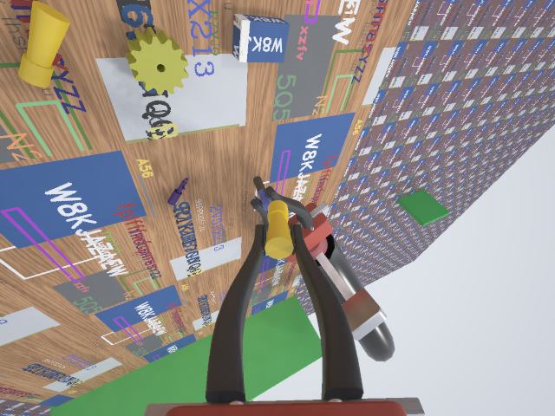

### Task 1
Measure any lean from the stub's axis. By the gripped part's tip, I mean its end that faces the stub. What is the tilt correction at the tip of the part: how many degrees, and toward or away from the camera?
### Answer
3° away from the camera
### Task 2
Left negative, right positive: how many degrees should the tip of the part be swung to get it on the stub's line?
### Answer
-12°
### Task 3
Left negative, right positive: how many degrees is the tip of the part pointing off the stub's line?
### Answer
12°
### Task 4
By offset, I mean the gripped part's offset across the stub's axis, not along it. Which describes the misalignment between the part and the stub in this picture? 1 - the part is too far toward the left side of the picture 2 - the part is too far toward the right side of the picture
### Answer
2
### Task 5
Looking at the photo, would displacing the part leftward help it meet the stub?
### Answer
Yes
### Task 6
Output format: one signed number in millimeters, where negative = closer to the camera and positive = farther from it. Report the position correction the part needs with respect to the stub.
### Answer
-2.8
